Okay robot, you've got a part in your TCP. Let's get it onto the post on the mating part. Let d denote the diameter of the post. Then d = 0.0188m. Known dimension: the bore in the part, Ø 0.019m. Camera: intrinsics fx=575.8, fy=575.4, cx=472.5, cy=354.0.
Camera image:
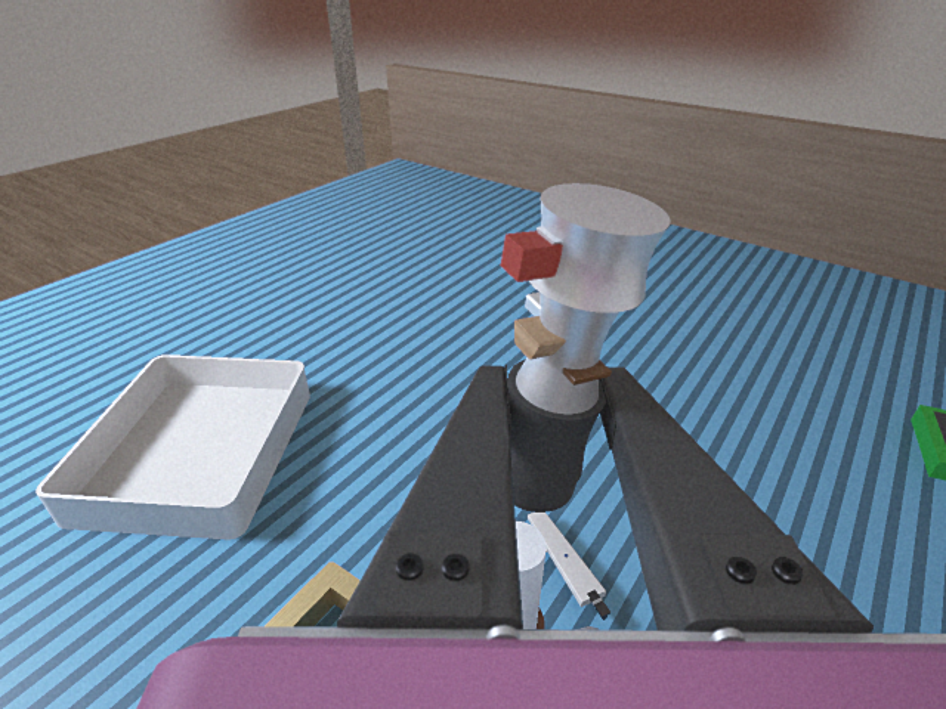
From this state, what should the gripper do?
Swing the part's tail end 7° to the left, pivoting on its leading end. Shift the part 3.1 mm to the left and 6.6 mm nearer to the camera. Then push it straight on.
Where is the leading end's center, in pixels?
[532, 478]
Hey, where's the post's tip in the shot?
[516, 545]
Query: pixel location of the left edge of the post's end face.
[487, 541]
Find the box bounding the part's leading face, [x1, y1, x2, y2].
[491, 448, 574, 513]
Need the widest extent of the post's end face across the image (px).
59 px
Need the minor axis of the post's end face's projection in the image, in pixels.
49 px
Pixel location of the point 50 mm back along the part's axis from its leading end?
[567, 345]
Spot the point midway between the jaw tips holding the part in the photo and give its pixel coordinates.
[550, 376]
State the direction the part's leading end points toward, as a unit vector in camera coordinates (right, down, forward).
[-0.12, 0.80, 0.58]
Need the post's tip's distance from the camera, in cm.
19.5 cm
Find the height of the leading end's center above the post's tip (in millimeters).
24.1 mm
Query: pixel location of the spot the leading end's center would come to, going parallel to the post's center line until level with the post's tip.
[527, 529]
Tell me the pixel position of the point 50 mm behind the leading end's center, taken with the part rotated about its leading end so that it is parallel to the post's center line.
[544, 343]
